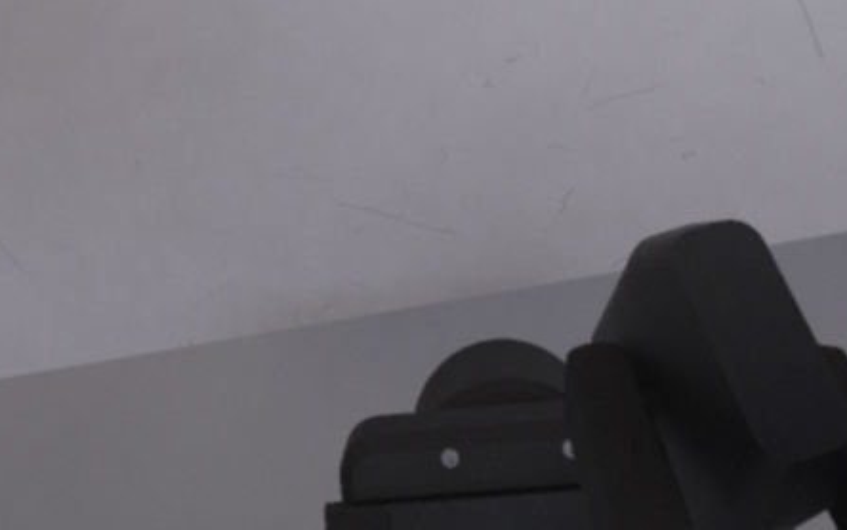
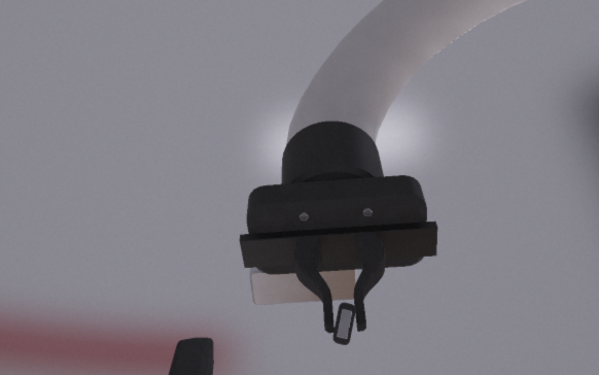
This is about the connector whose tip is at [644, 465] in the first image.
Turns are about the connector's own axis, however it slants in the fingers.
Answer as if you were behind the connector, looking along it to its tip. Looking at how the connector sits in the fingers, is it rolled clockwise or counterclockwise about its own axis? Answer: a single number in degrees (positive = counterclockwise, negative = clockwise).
+17
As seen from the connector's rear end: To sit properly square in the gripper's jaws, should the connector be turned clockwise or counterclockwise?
Clockwise
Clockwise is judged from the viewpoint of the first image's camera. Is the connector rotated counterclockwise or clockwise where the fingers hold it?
Counterclockwise
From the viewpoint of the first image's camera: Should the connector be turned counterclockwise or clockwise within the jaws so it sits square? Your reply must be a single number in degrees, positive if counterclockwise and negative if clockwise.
-17
